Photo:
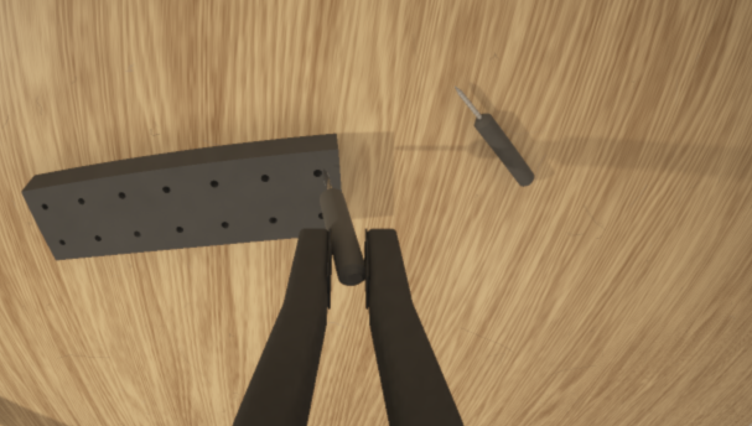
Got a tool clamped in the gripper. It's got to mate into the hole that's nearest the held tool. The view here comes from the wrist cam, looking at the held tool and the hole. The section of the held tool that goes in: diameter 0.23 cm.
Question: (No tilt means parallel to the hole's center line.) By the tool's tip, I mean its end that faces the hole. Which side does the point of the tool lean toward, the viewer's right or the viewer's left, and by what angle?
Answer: The viewer's left, 6°

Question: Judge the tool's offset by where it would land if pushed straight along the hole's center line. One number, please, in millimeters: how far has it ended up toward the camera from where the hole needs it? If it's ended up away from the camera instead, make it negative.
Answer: +3 mm

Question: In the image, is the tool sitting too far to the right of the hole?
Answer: Yes
